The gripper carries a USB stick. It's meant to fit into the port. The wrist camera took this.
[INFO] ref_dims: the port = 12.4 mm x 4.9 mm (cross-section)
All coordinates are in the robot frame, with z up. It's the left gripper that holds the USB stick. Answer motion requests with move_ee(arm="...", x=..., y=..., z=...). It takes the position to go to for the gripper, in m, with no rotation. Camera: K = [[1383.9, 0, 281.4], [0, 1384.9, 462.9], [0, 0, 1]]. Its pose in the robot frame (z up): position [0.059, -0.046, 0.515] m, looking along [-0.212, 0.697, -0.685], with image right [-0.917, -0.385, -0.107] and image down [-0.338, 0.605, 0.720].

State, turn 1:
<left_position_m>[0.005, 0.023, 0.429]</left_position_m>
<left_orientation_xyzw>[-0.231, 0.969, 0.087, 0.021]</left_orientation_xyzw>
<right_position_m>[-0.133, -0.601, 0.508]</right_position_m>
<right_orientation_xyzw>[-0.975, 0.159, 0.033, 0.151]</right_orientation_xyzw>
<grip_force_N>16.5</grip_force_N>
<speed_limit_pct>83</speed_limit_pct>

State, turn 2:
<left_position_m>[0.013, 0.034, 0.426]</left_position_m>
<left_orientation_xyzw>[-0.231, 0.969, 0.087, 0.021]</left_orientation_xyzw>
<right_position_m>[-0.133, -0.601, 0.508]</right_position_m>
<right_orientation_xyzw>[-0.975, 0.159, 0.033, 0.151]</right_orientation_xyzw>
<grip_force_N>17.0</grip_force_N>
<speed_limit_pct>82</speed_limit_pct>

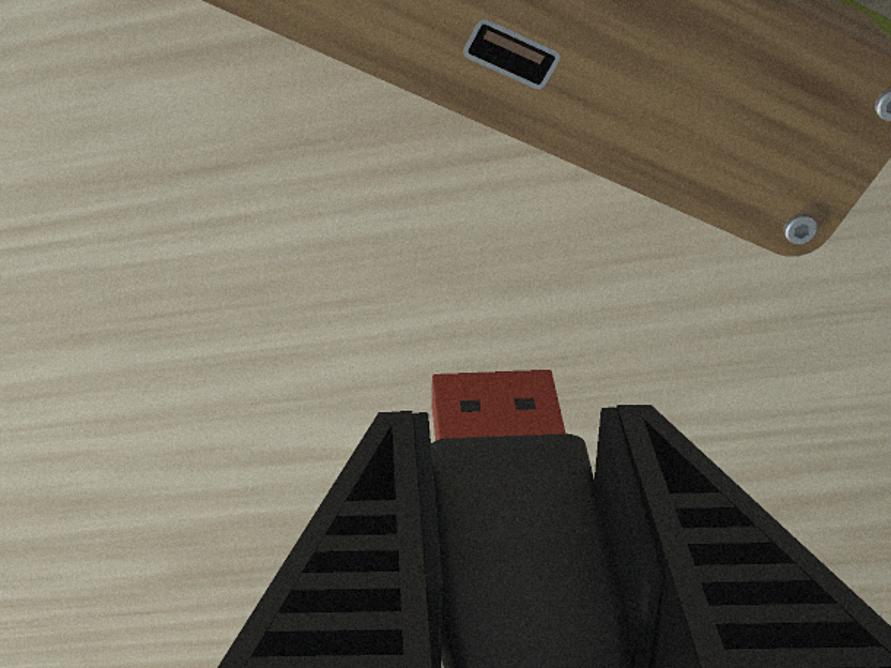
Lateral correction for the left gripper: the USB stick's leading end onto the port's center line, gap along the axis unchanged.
move_ee(arm="left", x=0.005, y=0.027, z=0.425)
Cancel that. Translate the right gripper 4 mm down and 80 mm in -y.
move_ee(arm="right", x=-0.133, y=-0.681, z=0.504)
